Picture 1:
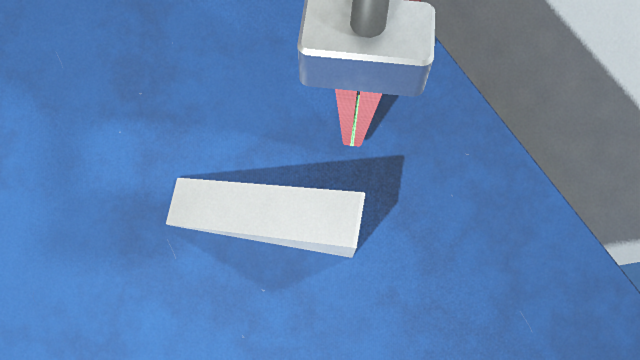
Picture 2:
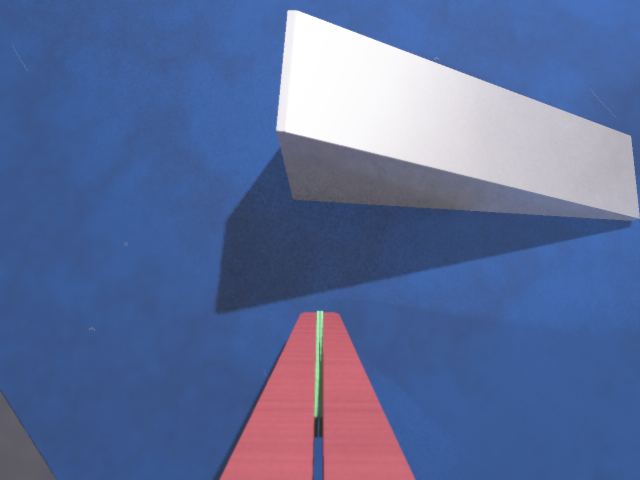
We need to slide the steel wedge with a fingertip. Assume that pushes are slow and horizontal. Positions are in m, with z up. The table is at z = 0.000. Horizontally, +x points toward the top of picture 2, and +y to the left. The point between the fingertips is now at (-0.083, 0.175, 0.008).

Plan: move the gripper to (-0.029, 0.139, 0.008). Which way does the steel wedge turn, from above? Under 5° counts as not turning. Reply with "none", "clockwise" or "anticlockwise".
none

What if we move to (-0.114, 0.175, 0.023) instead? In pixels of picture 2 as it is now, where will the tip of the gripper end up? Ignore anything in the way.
(319, 451)

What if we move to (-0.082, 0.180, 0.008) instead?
(305, 315)
